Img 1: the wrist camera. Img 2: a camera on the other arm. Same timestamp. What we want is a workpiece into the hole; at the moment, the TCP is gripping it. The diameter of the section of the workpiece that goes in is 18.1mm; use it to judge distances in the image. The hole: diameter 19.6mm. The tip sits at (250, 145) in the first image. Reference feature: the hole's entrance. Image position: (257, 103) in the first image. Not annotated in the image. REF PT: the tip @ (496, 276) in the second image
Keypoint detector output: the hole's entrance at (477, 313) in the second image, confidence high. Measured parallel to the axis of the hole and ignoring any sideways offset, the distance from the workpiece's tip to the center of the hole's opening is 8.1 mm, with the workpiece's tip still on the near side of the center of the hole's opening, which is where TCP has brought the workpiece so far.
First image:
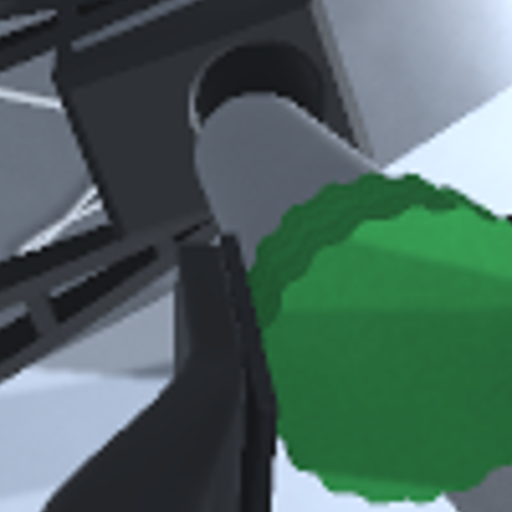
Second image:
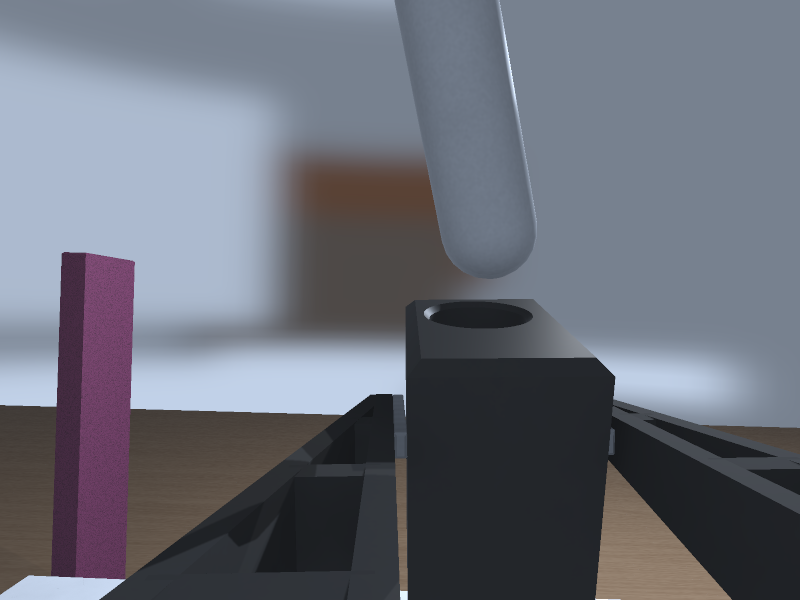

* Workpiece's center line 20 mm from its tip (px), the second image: (477, 172)

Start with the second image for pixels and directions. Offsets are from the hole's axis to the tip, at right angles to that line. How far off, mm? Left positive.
-3.5 mm

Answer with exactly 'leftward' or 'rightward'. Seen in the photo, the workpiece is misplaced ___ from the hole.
rightward

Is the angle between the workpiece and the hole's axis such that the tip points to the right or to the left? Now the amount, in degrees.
12° right

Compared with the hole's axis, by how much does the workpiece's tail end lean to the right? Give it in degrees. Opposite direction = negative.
-12
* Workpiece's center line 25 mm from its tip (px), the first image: (272, 174)

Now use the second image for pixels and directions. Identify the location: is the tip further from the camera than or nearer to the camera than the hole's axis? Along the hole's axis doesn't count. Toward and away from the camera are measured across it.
Nearer
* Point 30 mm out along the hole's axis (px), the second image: (481, 160)
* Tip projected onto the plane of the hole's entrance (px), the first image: (244, 127)
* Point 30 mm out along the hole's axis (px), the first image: (284, 175)
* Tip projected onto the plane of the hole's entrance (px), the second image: (495, 317)

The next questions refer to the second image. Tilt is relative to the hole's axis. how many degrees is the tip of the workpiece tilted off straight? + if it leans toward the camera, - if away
+2°

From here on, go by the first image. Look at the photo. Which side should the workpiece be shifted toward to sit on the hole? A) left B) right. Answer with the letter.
B

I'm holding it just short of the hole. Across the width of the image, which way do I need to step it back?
To the right.

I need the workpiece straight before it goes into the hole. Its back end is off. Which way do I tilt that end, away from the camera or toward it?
Away from the camera.

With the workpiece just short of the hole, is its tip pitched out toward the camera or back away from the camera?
Back away from the camera
